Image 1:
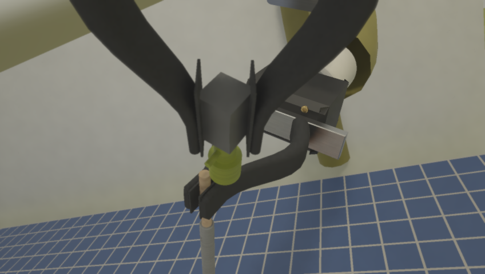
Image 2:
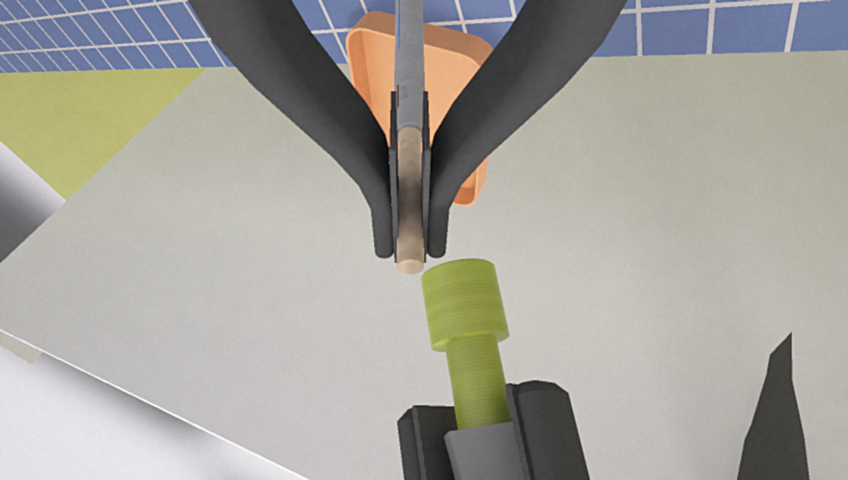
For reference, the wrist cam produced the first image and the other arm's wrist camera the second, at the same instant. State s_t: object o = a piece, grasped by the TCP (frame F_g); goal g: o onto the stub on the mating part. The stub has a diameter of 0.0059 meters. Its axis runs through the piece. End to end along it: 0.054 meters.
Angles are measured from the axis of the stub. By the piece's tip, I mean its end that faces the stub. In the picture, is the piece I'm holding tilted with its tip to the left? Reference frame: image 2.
Yes
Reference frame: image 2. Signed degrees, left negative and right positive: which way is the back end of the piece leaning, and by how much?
+7°
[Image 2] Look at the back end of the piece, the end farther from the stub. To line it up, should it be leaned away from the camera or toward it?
Toward it
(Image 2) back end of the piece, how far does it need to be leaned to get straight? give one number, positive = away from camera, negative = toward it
-12°
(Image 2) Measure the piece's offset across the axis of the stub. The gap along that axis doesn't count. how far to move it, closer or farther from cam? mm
farther, 3.4 mm
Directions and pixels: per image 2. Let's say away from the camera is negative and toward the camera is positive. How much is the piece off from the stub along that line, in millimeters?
+3.4 mm
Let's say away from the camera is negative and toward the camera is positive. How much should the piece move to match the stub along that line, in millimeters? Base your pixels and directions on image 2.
-3.4 mm
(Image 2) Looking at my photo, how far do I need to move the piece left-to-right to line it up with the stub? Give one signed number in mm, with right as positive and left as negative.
-9.8 mm
